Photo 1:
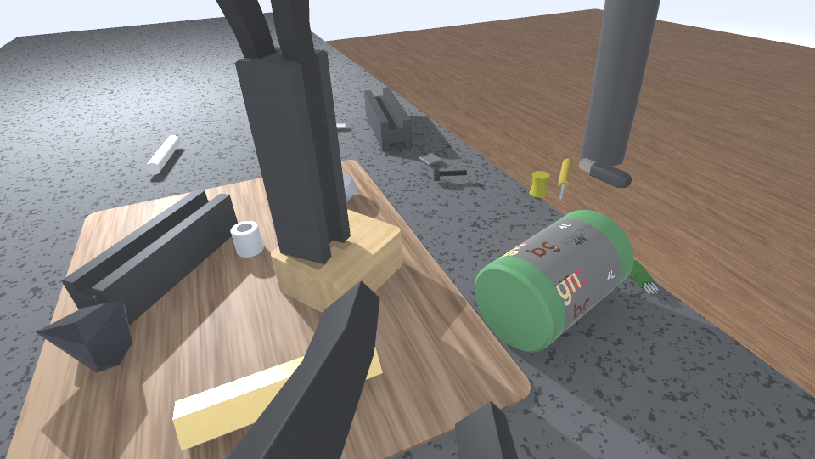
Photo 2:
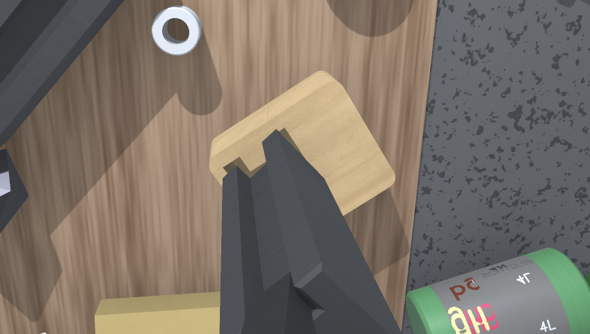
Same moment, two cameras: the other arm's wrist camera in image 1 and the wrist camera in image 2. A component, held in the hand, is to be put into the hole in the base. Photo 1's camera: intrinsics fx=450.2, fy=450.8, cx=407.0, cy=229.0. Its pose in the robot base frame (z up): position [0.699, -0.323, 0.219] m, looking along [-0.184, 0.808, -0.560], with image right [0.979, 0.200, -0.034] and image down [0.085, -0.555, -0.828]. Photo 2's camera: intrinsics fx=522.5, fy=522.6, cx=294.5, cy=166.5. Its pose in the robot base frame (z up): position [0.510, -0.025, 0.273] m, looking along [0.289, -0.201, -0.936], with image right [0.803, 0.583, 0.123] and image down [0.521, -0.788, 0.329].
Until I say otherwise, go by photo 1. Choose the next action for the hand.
Twist the component 10 degrees clockwise, as seen from its back end. Then guide it straight in.
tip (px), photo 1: [316, 245]
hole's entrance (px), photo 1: [317, 248]
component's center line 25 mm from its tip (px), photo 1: [311, 215]
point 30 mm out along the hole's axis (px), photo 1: [310, 212]
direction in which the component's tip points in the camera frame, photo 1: [0.03, 0.83, 0.56]
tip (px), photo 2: [273, 177]
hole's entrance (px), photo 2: [273, 176]
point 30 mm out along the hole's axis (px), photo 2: [279, 199]
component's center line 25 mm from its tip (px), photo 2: [278, 197]
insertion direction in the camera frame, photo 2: [-0.12, -0.33, 0.94]
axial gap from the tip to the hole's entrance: 2.1 mm
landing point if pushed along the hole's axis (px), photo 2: [273, 175]
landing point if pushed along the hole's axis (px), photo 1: [316, 248]

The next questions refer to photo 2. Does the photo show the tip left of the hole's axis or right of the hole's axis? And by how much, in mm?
right, 0.1 mm
